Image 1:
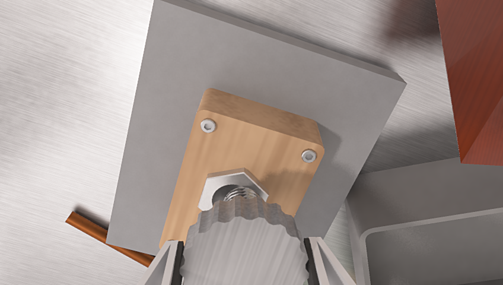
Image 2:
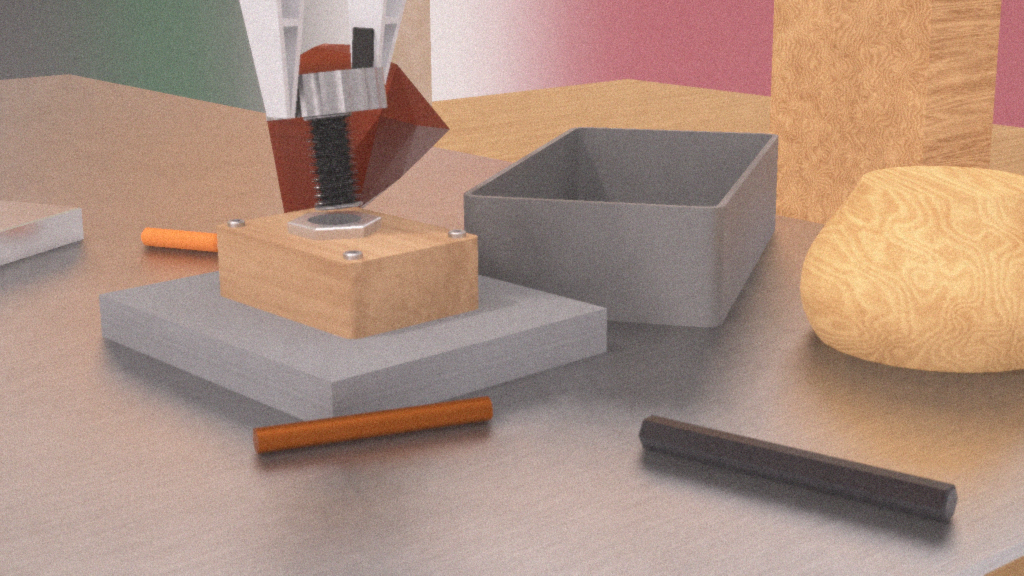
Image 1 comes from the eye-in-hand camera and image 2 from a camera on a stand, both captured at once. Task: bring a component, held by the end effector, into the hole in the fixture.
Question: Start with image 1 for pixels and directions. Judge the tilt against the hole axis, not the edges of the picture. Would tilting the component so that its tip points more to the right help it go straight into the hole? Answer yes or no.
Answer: yes
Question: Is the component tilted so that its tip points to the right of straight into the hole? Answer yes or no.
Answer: no
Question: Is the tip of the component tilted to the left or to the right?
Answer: The tip is tilted to the left.
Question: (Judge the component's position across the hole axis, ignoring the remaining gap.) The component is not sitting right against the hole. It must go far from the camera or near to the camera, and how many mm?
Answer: Far from the camera, by 1.4 mm.
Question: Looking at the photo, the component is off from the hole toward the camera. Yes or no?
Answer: Yes
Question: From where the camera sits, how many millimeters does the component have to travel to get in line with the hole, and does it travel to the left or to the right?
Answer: 3.9 mm, to the left
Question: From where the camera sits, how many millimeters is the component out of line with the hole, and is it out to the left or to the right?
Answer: 3.9 mm, to the right
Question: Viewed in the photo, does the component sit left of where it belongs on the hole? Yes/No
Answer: No
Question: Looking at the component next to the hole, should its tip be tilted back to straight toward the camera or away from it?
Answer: Its tip should be tilted back toward the camera.
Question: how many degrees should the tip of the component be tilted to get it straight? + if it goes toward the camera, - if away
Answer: +9°
